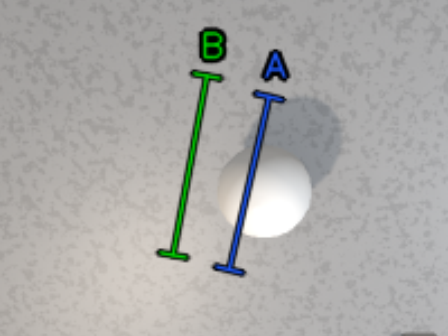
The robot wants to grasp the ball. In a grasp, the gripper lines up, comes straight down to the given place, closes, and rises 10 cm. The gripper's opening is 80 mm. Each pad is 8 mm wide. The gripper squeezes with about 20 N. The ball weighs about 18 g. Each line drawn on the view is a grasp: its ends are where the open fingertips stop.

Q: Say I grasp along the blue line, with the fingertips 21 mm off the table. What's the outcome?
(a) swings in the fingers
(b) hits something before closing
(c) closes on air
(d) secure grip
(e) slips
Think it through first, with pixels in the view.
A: Open fingertips: (229, 269) and (269, 96)
Way in: clear.
The fingers overlap it by 17 mm from their tips.
Width at the pads: 37 mm
Once gripped, the pads press on it about 15° from head-on.
Weight: about 18 g
Center of mass: (265, 191), 7 mm horizontally from the middle of where it's gripped
The pads can hold that.
Answer: d
